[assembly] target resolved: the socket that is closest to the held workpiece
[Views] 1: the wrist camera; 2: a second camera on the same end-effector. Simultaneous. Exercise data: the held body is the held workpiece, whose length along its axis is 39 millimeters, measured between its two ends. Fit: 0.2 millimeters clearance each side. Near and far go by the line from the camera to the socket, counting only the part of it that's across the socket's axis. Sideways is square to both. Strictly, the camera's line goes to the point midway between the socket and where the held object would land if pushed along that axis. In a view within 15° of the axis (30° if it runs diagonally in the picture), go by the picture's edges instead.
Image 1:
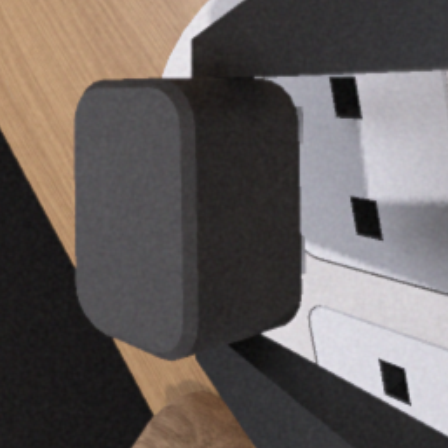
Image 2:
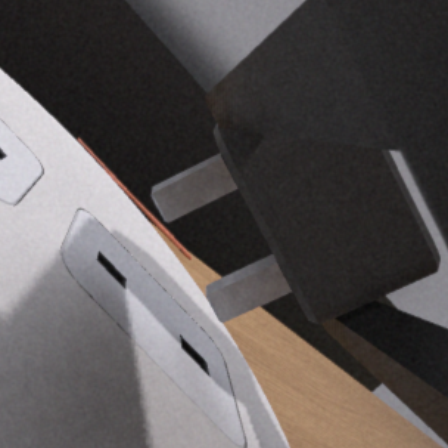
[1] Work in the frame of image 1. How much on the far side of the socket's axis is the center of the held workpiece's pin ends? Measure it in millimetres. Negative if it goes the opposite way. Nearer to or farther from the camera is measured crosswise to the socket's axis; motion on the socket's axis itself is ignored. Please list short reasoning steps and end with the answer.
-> Image 1: leading end at (295,188), socket at (356,158)
Image 2: leading end at (185,255), socket at (153,312)
Let g be the gap along the axis, d the offset away from image 1's camera, and s the offset downward in image 1
s ≈ -0.2 mm
In image 1 it looks 10.9 mm out along the axis: 0.66 g + 0.75 d = 10.9
In image 2 it looks 11.2 mm out along the axis: 0.96 g + 0.18 d - 0.2 s = 11.2
Solving: g = 10.7 mm, d = 5.2 mm
=> 5.2

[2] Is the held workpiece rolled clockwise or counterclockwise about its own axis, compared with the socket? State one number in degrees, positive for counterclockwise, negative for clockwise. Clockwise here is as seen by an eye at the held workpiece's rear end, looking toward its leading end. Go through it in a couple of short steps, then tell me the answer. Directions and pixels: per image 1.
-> Across its leading end, its midline runs from (294,106) to (297,270)
Matched to the socket, that would run from (295,106) to (296,270)
So it's rolled about 1° counterclockwise
=> 1

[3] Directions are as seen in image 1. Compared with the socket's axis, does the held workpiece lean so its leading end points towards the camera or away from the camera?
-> Away

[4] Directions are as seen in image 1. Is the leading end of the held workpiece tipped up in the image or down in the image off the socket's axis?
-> Down

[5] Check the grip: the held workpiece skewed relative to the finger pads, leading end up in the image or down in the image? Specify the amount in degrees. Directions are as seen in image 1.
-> 0°
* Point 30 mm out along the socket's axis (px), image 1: (234,221)
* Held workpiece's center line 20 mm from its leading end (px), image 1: (216,199)
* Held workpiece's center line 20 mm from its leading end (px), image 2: (281,209)
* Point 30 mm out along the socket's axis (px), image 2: (275,201)
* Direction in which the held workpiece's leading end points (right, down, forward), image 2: [-0.88, 0.46, 0.13]
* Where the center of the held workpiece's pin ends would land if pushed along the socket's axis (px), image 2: (144,293)
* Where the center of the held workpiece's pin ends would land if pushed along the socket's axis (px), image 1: (334,168)

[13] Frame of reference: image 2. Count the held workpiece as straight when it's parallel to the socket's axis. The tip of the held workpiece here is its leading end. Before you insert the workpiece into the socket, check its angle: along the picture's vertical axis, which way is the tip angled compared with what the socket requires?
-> Up

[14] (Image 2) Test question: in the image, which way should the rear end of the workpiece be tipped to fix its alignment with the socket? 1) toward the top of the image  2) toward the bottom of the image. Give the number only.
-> 1
